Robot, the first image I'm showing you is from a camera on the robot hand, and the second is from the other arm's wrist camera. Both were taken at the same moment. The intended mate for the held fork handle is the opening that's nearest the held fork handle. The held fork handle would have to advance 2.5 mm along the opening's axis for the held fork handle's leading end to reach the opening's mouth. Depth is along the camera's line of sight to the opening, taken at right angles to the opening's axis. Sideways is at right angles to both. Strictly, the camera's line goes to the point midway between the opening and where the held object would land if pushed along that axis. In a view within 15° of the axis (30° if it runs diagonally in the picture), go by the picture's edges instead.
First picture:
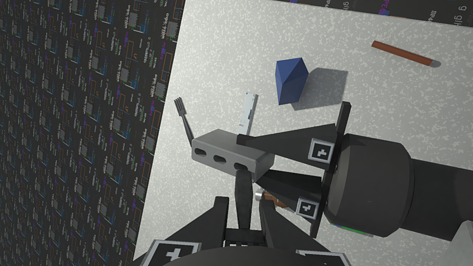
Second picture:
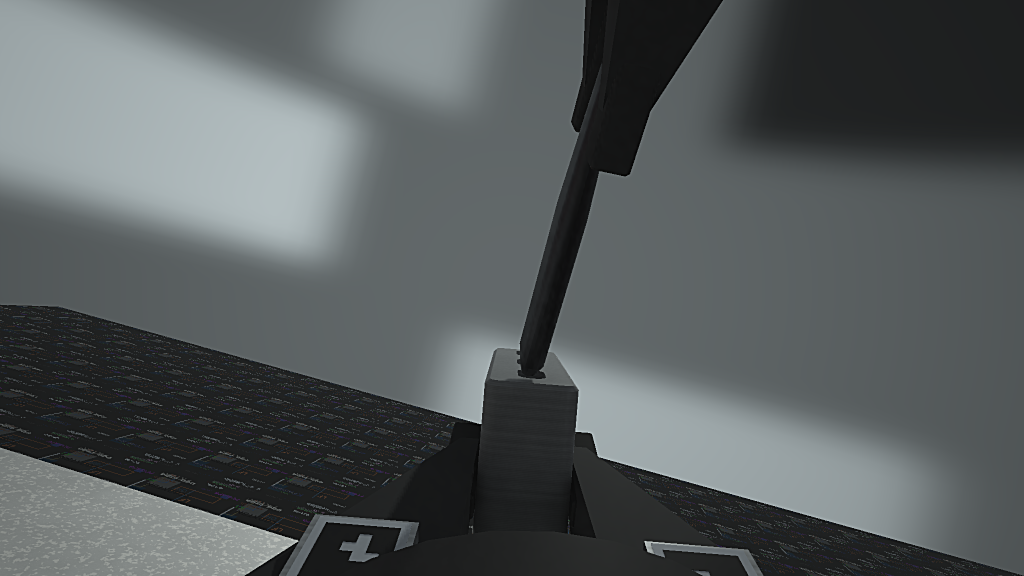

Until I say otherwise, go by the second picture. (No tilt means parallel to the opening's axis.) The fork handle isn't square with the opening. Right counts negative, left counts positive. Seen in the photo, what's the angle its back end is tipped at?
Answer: -9.2°
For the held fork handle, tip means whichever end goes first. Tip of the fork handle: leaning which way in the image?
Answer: Left
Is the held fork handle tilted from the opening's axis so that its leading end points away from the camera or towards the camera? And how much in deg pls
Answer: 28.2° away
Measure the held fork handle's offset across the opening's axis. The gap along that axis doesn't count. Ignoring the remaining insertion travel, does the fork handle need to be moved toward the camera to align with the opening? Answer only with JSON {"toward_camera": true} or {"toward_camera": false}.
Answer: {"toward_camera": false}
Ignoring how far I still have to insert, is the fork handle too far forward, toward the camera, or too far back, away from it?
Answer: It's too far forward.
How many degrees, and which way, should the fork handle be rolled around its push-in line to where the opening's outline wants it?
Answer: 4.2° clockwise.
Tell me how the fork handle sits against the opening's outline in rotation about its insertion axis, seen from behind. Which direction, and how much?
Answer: Counterclockwise, 4.2 degrees
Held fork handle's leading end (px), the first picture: [243, 171]
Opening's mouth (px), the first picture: [240, 167]
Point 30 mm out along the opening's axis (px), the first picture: [221, 182]
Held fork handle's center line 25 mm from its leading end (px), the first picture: [243, 184]
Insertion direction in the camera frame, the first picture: [0.51, -0.26, 0.82]
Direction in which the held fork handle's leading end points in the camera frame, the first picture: [0.02, -0.22, 0.98]
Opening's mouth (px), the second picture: [531, 374]
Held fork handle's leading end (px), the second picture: [528, 366]
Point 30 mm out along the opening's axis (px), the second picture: [541, 256]
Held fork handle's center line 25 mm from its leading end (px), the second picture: [552, 278]
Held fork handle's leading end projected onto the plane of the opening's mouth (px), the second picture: [527, 376]
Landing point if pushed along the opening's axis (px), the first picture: [245, 170]
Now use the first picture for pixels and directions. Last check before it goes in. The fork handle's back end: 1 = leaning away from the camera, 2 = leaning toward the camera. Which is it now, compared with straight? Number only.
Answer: 2
